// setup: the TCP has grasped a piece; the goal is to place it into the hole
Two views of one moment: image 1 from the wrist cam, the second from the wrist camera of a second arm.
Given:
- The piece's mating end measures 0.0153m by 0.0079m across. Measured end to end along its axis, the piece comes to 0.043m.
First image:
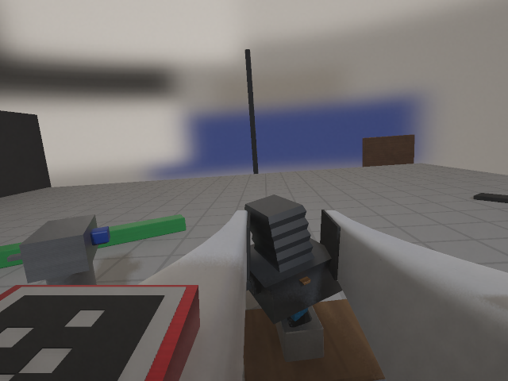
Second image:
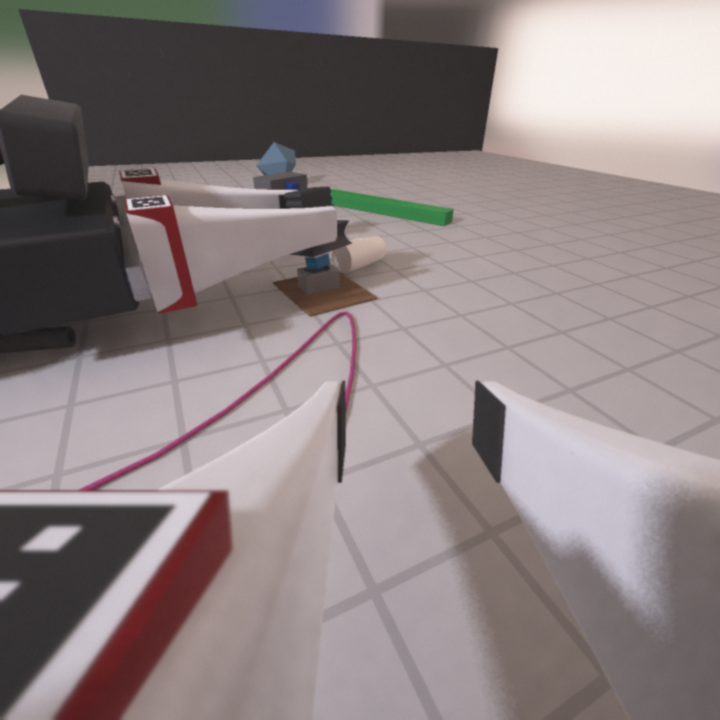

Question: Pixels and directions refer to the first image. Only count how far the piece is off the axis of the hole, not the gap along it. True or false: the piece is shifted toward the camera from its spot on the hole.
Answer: False

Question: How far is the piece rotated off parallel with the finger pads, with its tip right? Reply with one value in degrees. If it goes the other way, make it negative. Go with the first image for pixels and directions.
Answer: 12

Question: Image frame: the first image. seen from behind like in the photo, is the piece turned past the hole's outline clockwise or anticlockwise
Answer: anticlockwise

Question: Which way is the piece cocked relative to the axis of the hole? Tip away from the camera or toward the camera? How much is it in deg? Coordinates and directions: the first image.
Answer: 5° away

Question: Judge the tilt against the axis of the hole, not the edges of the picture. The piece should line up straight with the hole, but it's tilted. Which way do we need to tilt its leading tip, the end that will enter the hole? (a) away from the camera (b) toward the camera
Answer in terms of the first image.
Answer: b

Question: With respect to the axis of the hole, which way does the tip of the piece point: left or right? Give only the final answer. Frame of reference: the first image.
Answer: right

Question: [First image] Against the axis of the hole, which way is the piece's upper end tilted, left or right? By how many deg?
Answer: 8° left

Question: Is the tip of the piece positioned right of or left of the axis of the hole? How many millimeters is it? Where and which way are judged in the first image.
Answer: 1.1 mm left

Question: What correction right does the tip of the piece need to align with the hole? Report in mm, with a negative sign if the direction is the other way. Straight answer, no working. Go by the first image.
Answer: 1.1

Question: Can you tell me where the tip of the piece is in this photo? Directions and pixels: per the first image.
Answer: x=293, y=306

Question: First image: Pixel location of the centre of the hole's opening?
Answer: x=296, y=312

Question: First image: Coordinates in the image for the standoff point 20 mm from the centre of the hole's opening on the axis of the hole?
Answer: x=294, y=264

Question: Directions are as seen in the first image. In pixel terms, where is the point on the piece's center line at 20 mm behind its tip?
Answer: x=283, y=261

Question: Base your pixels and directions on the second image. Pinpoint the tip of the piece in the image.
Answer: x=319, y=265

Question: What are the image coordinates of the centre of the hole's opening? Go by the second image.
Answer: x=318, y=268

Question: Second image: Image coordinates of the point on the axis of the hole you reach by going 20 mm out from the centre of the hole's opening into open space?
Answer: x=316, y=235

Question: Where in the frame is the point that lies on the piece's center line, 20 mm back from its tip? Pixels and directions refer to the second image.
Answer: x=314, y=232

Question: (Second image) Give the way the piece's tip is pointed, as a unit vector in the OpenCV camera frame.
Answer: [0.11, 0.88, 0.45]

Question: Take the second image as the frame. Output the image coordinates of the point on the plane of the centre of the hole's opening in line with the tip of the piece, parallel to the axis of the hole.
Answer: x=320, y=268

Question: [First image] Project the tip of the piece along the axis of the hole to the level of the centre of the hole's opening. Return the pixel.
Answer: x=293, y=310
